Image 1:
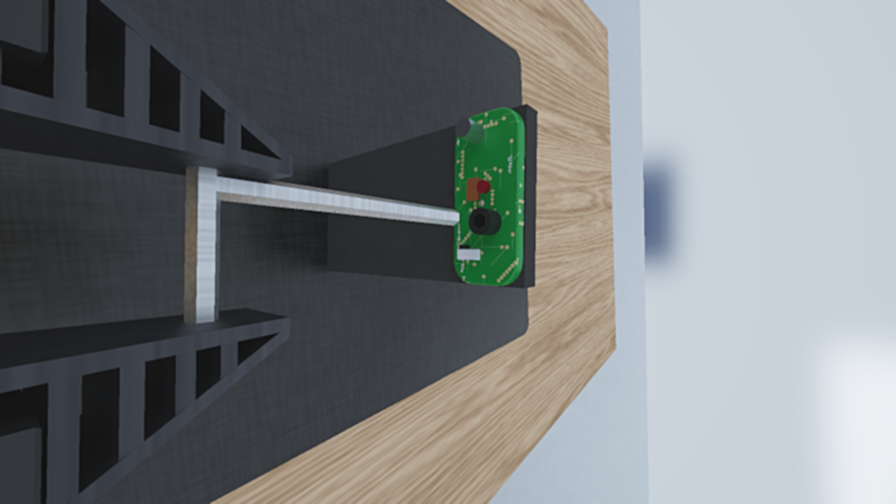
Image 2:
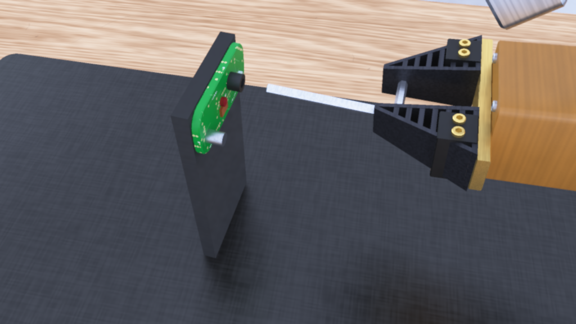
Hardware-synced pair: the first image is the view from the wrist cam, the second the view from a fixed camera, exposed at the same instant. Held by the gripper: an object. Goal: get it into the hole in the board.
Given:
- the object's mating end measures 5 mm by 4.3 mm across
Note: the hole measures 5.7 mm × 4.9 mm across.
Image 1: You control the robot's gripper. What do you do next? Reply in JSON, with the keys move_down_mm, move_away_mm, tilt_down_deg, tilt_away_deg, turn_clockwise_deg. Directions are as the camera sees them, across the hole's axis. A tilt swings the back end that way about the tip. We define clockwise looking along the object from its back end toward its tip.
{"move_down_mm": 0.0, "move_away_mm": 0.0, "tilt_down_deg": 0, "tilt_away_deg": 0, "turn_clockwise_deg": 0}

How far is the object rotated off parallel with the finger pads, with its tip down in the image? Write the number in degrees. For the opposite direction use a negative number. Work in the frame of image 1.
0
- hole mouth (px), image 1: (479, 221)
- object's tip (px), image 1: (454, 217)
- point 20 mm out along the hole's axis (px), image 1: (440, 215)
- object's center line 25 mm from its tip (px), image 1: (394, 209)
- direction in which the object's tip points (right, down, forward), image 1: [0.66, 0.01, 0.75]
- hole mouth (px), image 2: (242, 83)
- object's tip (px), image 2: (267, 88)
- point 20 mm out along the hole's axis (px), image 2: (279, 90)
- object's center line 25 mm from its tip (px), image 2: (314, 97)
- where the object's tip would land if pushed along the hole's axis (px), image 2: (242, 83)
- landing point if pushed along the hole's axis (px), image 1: (479, 221)

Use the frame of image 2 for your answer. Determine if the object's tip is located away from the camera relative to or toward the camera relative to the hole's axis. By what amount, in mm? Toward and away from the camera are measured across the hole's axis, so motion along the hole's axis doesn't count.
0 mm
